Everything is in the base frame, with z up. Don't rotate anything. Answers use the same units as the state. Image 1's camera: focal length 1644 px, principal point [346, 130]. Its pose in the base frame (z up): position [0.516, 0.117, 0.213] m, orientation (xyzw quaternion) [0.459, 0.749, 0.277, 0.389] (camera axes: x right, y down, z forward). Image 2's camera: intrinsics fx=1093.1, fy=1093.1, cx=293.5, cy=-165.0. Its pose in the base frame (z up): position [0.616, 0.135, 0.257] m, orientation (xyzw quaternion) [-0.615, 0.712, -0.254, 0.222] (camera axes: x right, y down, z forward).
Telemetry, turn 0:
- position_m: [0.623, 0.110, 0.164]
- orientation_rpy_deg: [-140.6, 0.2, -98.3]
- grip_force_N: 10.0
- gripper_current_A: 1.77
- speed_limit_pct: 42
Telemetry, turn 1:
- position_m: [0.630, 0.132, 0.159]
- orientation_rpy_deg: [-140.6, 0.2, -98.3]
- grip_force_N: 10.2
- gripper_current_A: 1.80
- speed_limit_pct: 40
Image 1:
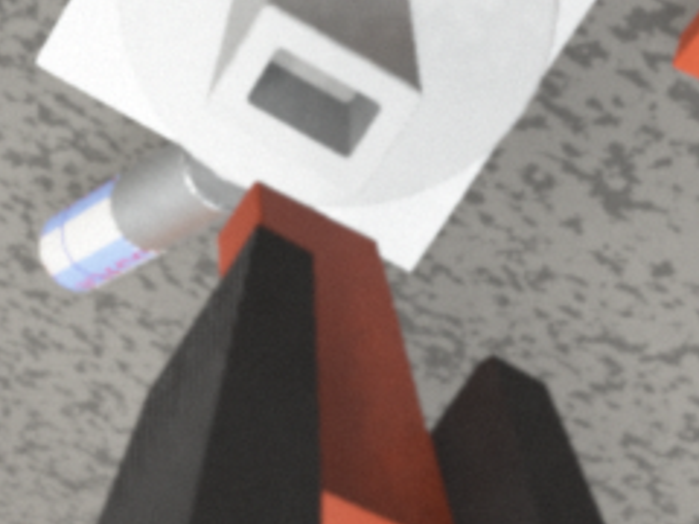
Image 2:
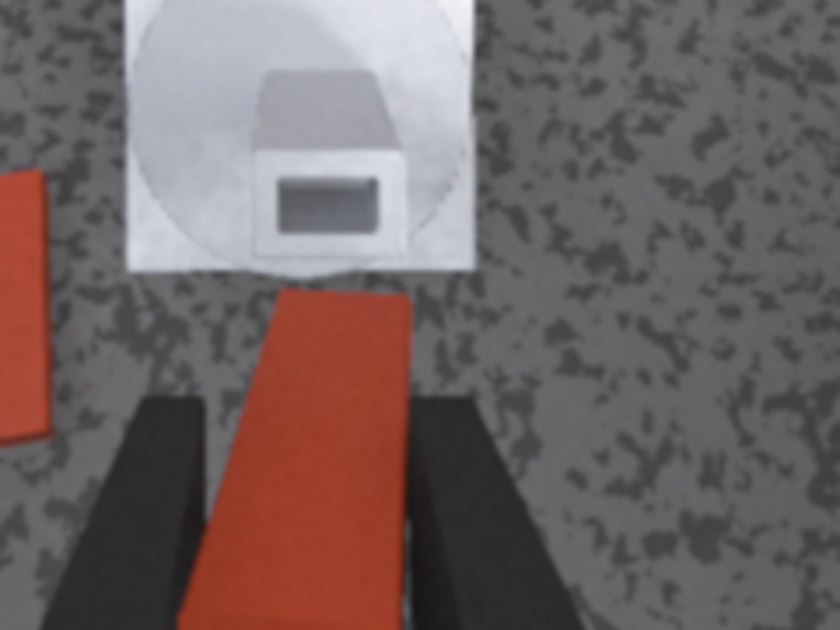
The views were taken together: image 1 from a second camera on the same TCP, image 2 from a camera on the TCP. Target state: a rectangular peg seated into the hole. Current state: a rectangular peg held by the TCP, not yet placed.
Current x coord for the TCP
0.630 m
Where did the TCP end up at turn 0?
[0.623, 0.110, 0.164]
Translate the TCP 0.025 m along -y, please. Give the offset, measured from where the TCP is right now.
[0.000, -0.025, 0.000]
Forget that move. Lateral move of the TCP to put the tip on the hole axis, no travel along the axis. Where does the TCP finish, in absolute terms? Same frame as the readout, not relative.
[0.630, 0.133, 0.159]
